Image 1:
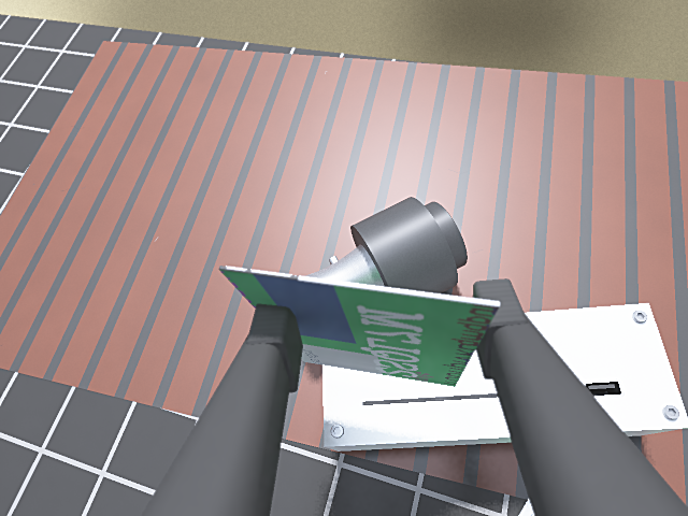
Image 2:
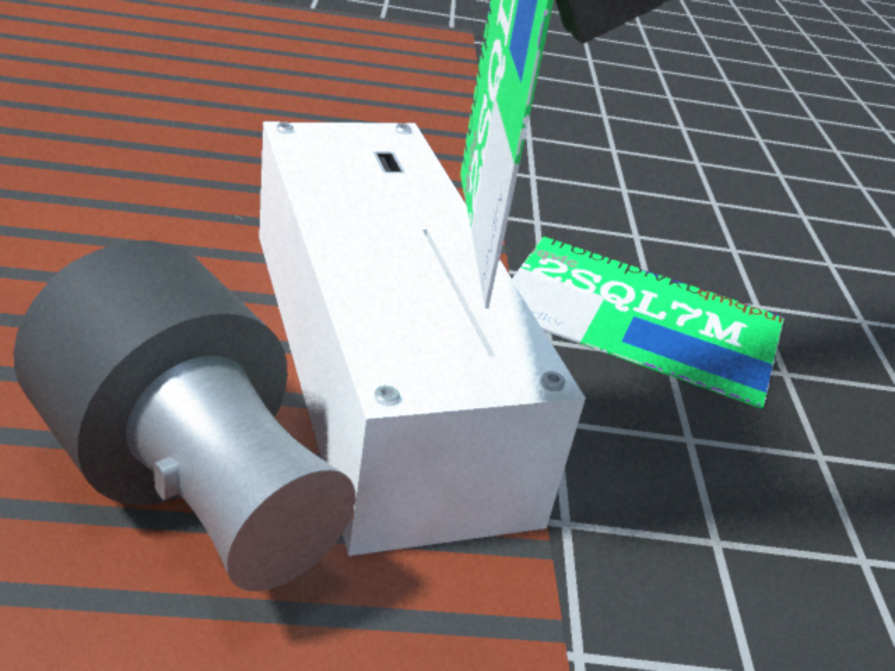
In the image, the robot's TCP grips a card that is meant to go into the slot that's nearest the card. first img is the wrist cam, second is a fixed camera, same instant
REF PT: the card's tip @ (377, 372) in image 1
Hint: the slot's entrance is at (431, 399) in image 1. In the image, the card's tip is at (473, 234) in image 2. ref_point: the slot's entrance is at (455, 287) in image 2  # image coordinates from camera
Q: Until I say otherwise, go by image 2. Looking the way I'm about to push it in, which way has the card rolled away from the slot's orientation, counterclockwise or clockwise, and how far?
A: Clockwise, 13°.
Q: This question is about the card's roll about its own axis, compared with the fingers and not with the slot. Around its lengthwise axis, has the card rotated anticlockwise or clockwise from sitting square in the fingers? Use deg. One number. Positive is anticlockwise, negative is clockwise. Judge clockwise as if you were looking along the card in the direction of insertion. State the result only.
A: -13
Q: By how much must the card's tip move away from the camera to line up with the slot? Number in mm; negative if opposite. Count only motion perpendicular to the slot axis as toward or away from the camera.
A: 20.2
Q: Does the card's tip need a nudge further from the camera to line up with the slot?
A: yes
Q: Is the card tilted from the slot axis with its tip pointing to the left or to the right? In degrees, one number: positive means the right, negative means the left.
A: 0
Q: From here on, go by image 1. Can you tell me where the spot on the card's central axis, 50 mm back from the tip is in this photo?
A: (366, 335)
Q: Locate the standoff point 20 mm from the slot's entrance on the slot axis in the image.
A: (433, 391)
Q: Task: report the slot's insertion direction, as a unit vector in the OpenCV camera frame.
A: [0.12, 0.42, 0.90]
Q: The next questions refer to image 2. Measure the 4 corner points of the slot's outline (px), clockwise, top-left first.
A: (422, 230), (428, 230), (495, 354), (488, 355)
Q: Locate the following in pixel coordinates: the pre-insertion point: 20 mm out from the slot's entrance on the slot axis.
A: (469, 215)
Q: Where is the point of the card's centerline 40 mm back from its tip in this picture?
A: (508, 47)
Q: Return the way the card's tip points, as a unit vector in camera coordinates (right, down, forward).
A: [-0.15, 0.80, 0.58]
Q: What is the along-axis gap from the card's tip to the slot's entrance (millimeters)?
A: 26.6 mm
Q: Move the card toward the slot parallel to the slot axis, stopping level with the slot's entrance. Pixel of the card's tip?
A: (454, 336)
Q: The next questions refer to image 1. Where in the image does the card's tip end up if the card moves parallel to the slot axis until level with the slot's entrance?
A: (381, 385)
